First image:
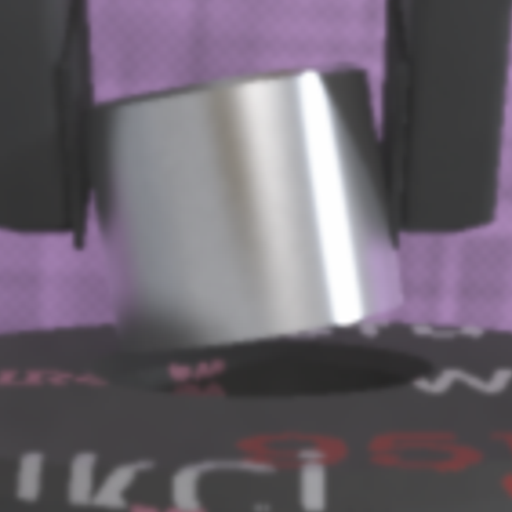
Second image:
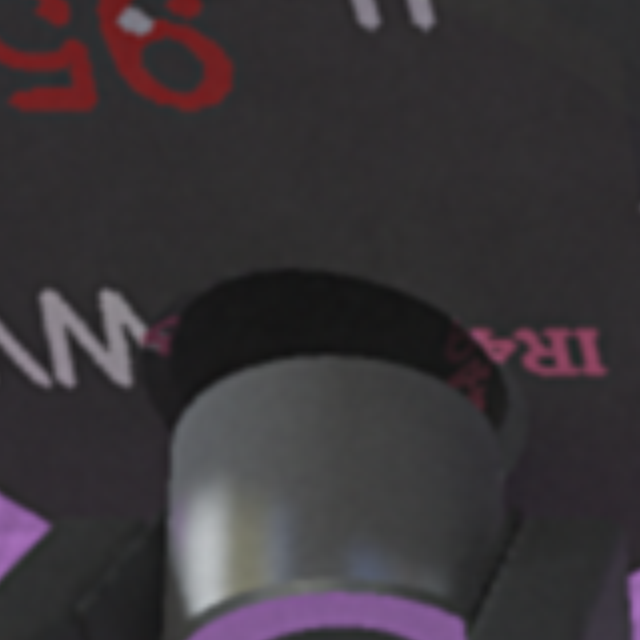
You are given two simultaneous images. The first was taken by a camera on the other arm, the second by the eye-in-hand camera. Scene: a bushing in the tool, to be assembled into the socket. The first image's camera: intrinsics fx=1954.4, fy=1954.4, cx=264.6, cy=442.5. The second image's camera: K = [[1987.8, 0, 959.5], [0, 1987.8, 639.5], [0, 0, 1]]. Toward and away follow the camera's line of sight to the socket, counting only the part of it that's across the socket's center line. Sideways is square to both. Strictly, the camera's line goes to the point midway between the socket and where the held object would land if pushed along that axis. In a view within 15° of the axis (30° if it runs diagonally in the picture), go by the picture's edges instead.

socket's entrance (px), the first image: (260, 366)
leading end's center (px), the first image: (260, 324)
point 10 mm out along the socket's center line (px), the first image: (260, 226)
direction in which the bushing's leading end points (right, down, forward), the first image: [0.16, 0.98, 0.14]
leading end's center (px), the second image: (340, 458)
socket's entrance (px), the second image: (337, 402)
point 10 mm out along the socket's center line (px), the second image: (310, 521)
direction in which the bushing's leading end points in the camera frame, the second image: [-0.16, -0.84, 0.51]
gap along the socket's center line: 2.6 mm
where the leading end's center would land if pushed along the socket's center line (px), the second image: (347, 428)
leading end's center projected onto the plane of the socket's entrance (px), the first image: (261, 360)

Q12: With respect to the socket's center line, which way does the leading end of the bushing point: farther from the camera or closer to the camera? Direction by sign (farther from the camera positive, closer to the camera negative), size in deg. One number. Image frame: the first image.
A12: -3

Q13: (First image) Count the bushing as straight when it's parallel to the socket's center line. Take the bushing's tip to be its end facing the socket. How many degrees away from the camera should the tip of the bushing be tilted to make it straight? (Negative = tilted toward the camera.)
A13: 3°

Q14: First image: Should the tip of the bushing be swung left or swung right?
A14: It should be swung left.

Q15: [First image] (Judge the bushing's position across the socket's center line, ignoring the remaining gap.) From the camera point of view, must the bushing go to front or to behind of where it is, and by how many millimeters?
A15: To front, 2.6 mm

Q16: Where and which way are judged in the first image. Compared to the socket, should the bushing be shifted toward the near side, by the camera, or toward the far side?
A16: Toward the near side, 2.6 mm.
